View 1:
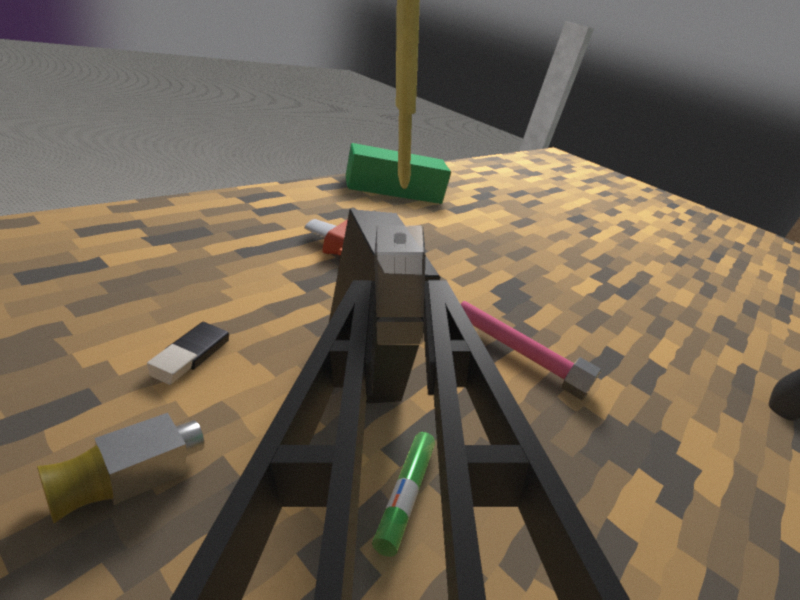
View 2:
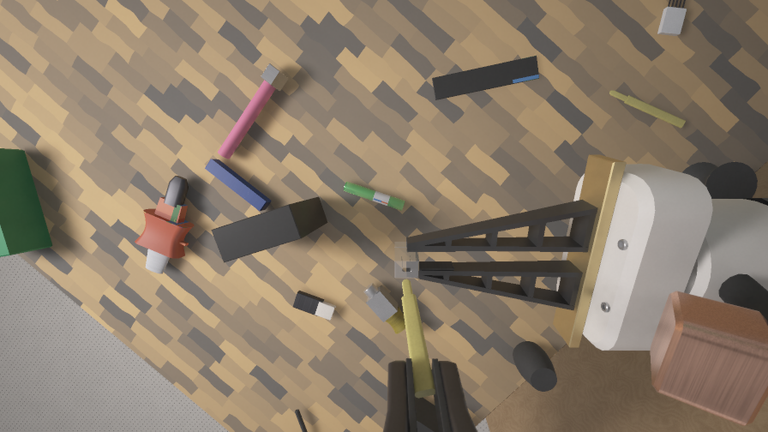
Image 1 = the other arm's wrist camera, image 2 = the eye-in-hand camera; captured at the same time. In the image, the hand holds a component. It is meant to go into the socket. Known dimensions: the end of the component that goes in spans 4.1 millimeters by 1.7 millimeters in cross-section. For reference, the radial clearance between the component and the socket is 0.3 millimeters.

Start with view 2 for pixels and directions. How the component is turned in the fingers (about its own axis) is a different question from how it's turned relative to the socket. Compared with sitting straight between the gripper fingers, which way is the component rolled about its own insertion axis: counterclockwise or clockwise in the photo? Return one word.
counterclockwise
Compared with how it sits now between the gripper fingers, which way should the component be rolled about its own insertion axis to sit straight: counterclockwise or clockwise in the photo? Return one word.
clockwise
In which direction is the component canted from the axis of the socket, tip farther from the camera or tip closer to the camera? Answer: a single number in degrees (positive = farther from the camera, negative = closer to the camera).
1
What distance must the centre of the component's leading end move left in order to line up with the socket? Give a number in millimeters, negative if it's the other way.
-0.9
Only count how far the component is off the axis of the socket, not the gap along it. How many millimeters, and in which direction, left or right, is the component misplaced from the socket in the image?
0.9 mm, left
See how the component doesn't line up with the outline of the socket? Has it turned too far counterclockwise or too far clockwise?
counterclockwise
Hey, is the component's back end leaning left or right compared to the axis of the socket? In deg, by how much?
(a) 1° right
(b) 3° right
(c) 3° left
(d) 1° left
b
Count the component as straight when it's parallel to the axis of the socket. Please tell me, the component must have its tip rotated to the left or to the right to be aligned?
To the right.
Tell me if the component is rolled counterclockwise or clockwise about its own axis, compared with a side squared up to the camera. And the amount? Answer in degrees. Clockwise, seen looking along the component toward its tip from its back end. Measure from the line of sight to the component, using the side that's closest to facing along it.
Hard to tell from this view: probably between 20° clockwise and 14° counterclockwise. A closer look or another angle would help.
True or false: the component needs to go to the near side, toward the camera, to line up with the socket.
False
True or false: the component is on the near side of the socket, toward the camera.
True
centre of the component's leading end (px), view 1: (403, 186)
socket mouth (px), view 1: (399, 238)
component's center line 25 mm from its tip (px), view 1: (407, 37)
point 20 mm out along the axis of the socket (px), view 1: (399, 136)
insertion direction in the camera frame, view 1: [0.00, 0.82, 0.58]
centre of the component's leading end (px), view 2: (405, 280)
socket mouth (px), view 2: (406, 269)
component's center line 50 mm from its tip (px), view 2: (419, 362)
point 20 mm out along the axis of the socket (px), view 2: (408, 293)
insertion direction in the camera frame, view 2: [0.03, -0.35, 0.94]
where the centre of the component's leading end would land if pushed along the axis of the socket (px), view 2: (404, 268)
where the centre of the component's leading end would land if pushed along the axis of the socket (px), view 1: (403, 235)
